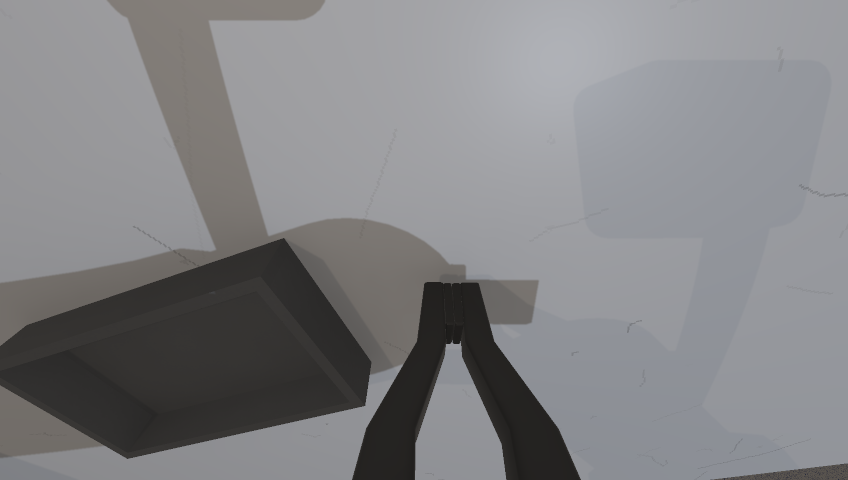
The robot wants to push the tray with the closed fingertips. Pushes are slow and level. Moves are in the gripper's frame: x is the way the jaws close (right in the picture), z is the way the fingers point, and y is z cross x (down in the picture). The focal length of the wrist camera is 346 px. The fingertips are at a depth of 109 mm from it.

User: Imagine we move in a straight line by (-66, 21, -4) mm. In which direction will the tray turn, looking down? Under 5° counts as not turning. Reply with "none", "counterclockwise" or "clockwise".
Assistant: none
